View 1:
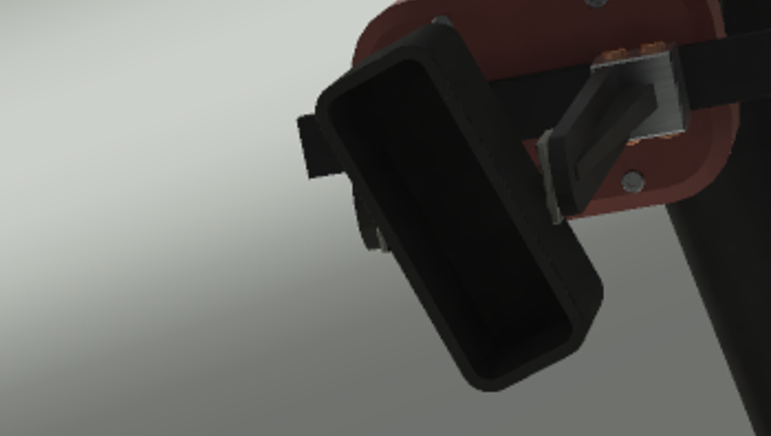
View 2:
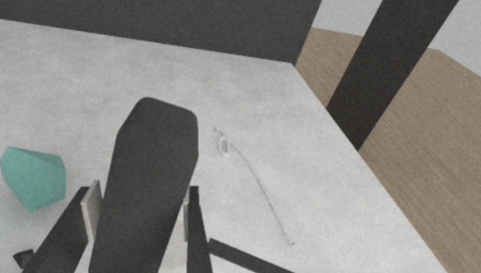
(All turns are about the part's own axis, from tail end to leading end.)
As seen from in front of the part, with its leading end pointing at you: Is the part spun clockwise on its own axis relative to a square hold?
no
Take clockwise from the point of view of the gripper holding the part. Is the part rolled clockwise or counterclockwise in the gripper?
clockwise
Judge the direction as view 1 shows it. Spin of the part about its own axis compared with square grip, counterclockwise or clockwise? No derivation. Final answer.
counterclockwise
